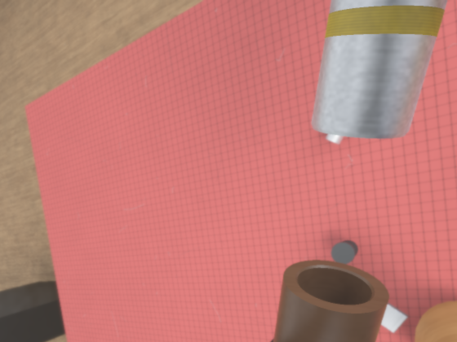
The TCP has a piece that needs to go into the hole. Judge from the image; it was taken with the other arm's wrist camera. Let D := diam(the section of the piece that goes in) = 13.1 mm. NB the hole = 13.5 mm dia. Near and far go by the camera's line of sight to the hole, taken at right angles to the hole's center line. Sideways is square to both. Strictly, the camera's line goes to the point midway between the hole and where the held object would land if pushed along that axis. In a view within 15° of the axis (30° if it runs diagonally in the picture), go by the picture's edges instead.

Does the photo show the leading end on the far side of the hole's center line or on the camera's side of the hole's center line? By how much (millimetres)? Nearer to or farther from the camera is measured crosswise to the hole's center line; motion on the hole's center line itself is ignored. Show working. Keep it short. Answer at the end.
Leading end at (356, 130), hole at (333, 283)
Gap along the axis ≈ 28.0 mm
Pushed straight in, it lands at (322, 291)
Its miss has a component of 11.2 px towards the camera
Scale that way ≈ 2.65 px/mm
Offset = 11.2 / 2.65 = 4.2 mm
Answer: Camera's side, 4.2 mm

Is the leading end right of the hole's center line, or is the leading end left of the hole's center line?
Left

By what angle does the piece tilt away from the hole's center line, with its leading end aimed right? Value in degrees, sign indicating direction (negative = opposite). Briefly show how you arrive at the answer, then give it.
Leading end at (356, 130)
10 mm back along its center line: (374, 51)
If it were straight, that would be at (373, 52)
The difference has a component of 1.1 px right
At about 8.26 px/mm, that's 1.1 / 8.26 = 0.1 mm
Its back end leans asin(0.1 / 10) = 1° that way, so its leading end points left
Answer: -1

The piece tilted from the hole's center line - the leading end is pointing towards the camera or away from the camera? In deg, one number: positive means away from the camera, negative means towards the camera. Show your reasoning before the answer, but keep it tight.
If it were straight, the piece would be seen about 85° from end-on
It's seen about 82° from end-on
Its back end leans 85 - 82 = 3° towards the camera, so its leading end points away from the camera
Answer: 3

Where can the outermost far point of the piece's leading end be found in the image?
(358, 125)

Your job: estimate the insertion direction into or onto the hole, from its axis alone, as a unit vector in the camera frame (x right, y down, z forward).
[-0.03, 0.91, 0.42]

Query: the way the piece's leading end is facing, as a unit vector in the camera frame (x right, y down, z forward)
[-0.02, 0.88, 0.47]
